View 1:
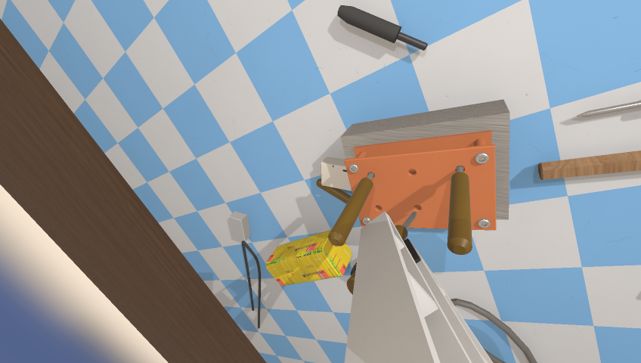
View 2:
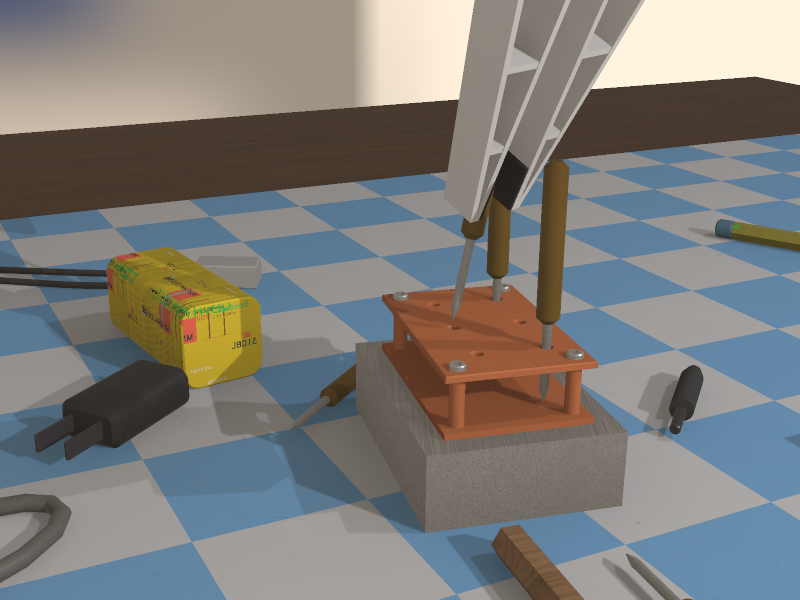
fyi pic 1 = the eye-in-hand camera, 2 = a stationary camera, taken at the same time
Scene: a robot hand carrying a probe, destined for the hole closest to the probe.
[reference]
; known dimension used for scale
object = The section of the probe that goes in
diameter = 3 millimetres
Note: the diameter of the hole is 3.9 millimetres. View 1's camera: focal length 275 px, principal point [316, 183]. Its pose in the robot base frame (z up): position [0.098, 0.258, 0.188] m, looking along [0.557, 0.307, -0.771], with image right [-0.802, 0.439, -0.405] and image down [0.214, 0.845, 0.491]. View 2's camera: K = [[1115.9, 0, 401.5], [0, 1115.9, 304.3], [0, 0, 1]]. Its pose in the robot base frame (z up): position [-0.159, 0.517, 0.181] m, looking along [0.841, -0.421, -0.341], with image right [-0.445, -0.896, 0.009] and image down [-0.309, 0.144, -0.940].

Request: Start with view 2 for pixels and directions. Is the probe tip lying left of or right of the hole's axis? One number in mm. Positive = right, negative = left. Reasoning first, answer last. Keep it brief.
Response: Tip at [452, 318], hole at [454, 327]
Gap along the axis ≈ 3.1 mm
Pushed straight in, it lands at [452, 327]
Its miss has a component of 1.5 px left
Scale that way ≈ 3.0 px/mm
Offset = 1.5 / 3.0 = 0.5 mm
Answer: -0.5
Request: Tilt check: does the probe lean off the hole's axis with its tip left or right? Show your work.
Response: Tip at [452, 318]
20 mm back along its center line: [465, 260]
If it were straight, that would be at [454, 261]
The difference has a component of 11.7 px right
At about 3.05 px/mm, that's 11.7 / 3.05 = 3.8 mm
Its rear end leans asin(3.8 / 20) = 11° that way, so its tip points left
Answer: Left
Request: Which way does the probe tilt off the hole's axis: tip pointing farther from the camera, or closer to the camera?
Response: Closer
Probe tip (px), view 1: [416, 211]
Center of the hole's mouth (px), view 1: [417, 208]
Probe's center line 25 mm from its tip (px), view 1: [402, 228]
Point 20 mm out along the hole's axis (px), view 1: [412, 229]
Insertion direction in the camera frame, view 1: [0.40, -0.49, 0.77]
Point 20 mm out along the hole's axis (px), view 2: [455, 270]
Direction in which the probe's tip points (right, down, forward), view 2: [-0.21, 0.96, 0.16]
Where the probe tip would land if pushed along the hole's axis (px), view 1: [417, 208]
